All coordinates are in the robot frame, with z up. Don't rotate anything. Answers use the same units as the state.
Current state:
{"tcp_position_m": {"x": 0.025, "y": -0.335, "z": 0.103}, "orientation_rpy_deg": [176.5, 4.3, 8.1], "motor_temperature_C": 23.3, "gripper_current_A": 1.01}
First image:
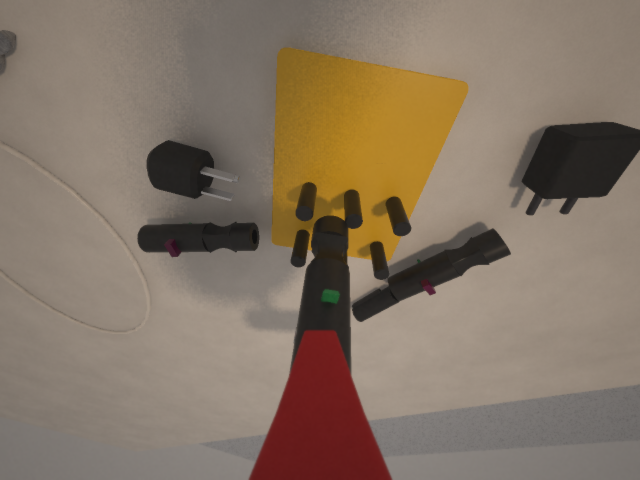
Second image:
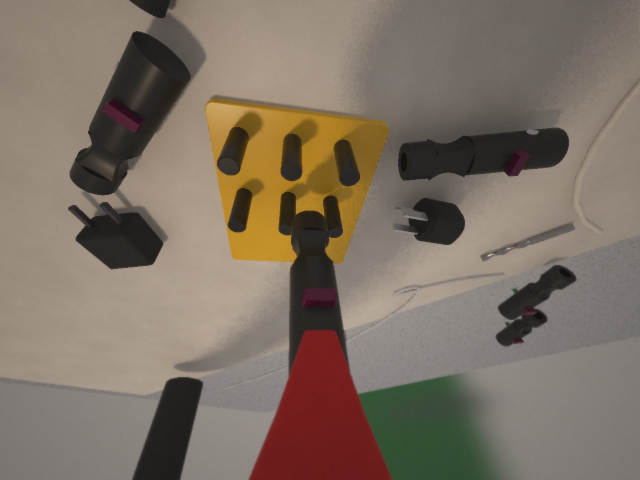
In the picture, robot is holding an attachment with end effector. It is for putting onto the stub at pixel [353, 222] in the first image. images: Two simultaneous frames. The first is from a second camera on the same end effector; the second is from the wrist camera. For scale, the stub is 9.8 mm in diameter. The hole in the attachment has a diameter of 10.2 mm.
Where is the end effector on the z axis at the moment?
0.103
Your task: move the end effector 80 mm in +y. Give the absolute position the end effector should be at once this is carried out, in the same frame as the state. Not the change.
{"x": 0.025, "y": -0.255, "z": 0.103}
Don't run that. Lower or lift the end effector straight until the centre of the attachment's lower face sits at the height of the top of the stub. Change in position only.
{"x": 0.000, "y": 0.000, "z": -0.001}
